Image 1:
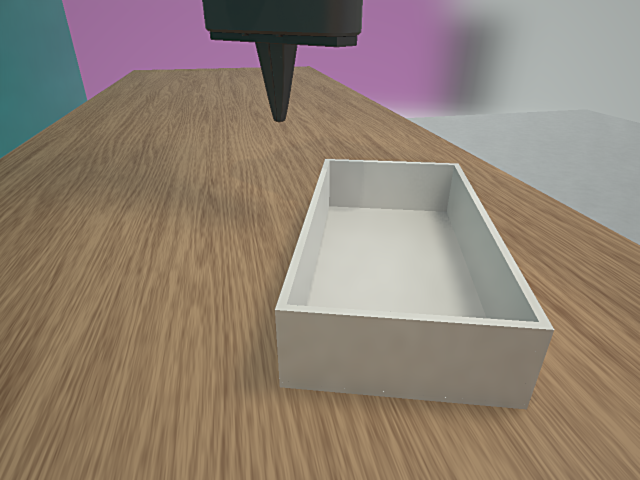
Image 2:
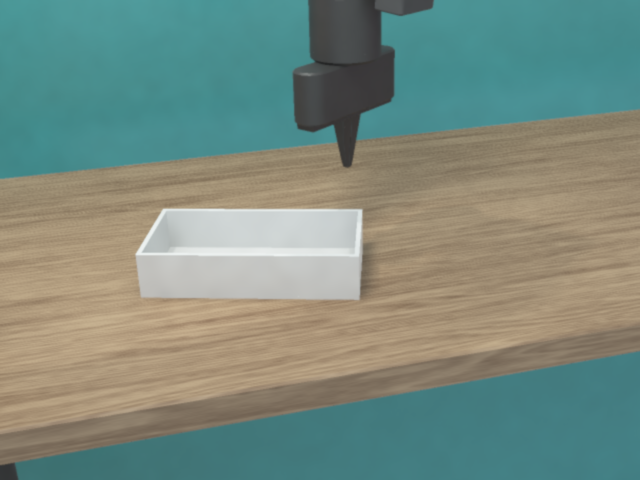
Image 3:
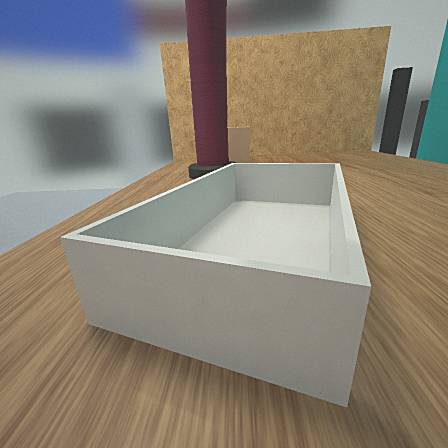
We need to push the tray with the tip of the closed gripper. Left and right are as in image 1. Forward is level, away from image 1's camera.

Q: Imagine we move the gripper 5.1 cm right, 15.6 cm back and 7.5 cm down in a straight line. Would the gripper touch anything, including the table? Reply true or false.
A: true
